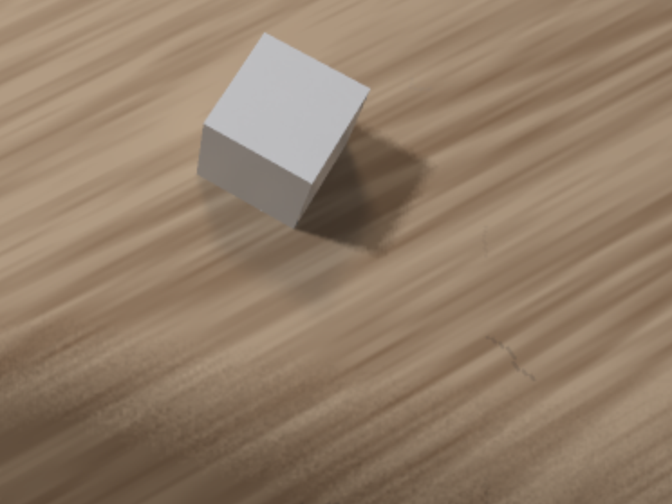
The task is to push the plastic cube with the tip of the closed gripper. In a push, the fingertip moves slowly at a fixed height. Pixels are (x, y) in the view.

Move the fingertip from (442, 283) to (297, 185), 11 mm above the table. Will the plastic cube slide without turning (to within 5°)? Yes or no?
No
